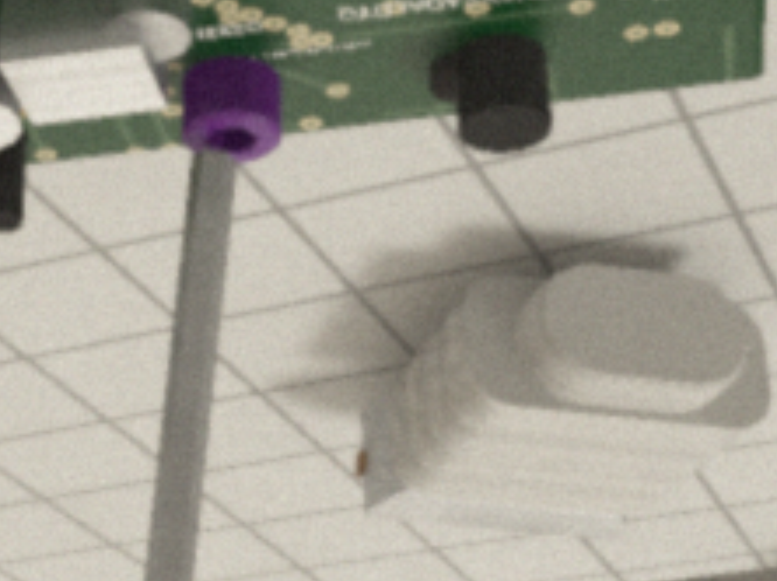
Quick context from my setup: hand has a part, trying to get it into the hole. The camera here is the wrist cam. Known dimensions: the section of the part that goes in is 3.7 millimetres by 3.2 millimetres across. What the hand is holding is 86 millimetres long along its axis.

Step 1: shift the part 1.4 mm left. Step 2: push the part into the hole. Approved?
Not yet. That move goes the wrong way. Swing the part's rear end 6 degrees right and 9 degrees towards the camera, pivoting on its leading end. Roll it 14 degrees counterclockwise, as seen from its rear end. Shift the part 1.4 mm right. Then slide it straight in.
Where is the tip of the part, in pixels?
(214, 156)
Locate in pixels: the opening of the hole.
(231, 141)
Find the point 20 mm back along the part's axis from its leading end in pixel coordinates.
(188, 400)
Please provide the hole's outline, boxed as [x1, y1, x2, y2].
[206, 128, 256, 153]
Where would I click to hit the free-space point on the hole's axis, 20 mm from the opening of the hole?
(233, 371)
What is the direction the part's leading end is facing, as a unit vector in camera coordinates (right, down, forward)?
[0.11, -0.95, 0.29]
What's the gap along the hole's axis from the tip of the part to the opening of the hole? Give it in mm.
1.2 mm
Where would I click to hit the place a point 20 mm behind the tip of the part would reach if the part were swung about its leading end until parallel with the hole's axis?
(214, 387)
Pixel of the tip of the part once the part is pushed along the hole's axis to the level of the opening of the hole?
(214, 143)
